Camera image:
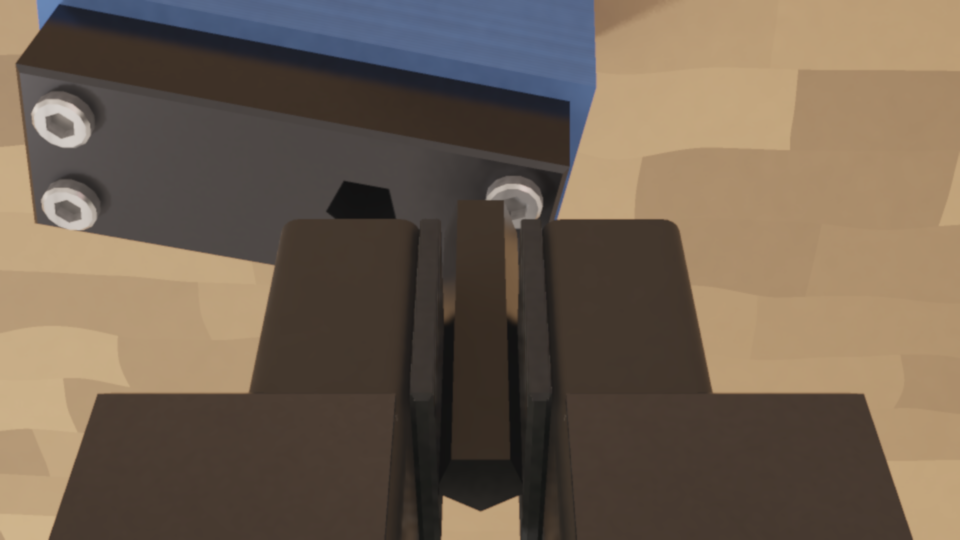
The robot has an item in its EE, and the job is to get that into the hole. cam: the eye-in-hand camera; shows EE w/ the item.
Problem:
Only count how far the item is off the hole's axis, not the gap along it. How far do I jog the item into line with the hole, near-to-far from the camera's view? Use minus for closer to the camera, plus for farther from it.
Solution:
+8.3 mm
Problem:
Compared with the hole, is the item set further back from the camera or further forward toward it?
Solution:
Further forward
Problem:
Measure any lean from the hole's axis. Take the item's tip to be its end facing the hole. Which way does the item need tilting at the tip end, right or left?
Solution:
Right
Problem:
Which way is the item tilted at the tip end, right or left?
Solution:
Left
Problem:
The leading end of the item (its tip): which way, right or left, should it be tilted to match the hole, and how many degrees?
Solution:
Right, 4°
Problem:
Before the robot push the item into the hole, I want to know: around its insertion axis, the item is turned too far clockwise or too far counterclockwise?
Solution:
Too far counterclockwise
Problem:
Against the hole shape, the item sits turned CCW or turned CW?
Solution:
CCW
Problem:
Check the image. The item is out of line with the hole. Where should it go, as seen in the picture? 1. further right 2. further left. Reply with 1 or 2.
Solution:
2
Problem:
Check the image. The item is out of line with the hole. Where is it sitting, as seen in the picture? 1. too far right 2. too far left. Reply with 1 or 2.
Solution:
1
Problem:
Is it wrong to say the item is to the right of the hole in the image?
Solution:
No
